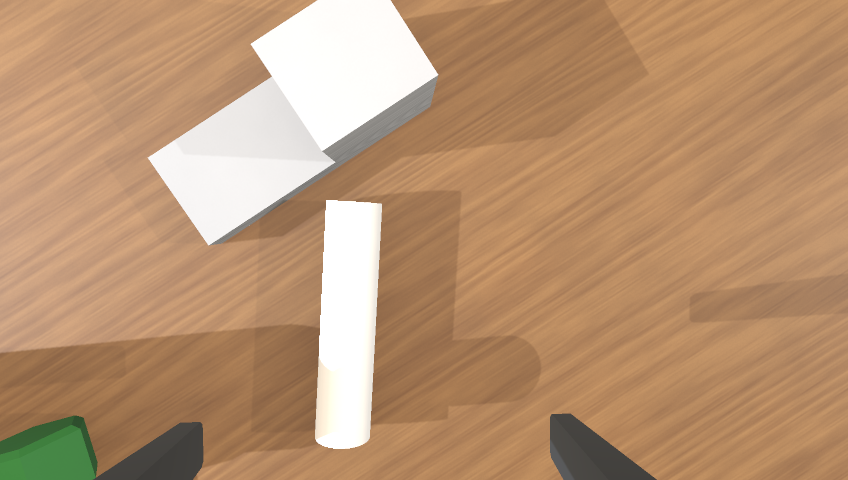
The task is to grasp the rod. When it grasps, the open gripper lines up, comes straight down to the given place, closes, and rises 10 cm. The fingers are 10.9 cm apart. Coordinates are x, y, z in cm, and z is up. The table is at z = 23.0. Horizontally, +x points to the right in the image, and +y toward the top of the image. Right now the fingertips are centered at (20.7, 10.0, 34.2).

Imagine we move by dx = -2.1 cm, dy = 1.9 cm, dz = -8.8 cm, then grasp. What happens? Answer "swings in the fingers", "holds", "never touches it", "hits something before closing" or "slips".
slips
